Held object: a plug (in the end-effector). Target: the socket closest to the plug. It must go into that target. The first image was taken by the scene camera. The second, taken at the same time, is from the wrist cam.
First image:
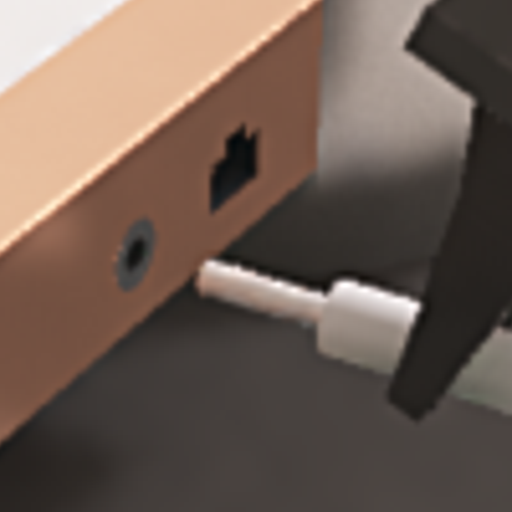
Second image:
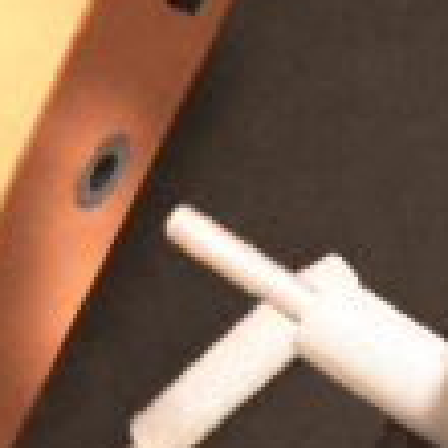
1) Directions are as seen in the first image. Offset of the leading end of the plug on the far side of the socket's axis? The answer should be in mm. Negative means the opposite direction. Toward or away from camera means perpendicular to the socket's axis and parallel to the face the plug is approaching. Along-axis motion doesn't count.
-0.1
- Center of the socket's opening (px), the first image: [135, 254]
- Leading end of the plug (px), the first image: [202, 276]
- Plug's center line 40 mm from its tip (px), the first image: [505, 370]
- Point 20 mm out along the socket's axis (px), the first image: [280, 300]
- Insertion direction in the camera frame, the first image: [-0.85, -0.29, 0.44]
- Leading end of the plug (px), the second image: [173, 219]
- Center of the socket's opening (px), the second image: [102, 171]
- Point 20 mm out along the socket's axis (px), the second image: [257, 272]
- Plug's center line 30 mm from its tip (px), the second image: [418, 379]
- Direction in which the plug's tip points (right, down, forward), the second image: [-0.81, -0.56, 0.20]
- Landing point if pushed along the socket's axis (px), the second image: [102, 172]
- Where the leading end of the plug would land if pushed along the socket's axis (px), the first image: [134, 255]
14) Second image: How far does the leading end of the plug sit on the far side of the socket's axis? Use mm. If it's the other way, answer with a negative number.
0.0
